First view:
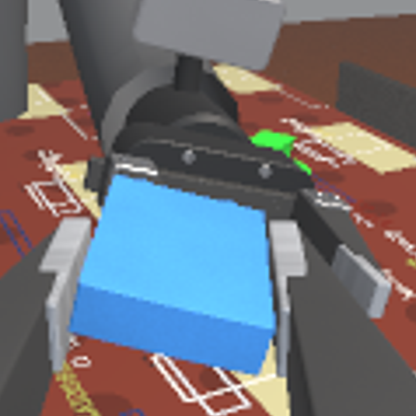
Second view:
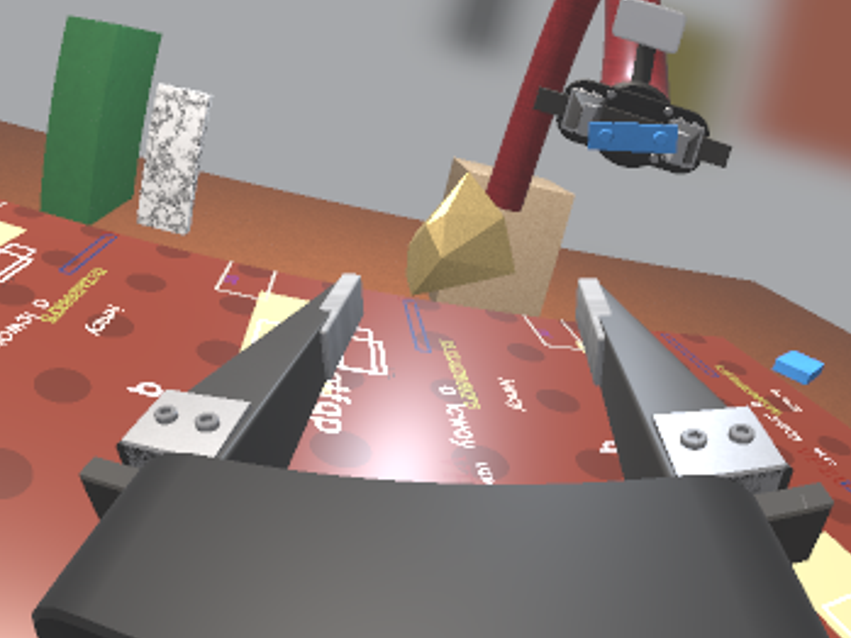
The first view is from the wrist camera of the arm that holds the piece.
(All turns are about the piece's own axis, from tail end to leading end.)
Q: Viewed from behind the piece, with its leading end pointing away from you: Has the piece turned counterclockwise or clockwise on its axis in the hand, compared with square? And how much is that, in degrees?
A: 14° clockwise
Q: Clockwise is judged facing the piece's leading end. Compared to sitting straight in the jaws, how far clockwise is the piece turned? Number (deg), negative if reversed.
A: -14
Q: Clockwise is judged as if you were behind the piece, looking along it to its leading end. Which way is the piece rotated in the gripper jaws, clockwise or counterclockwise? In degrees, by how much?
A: 14° clockwise
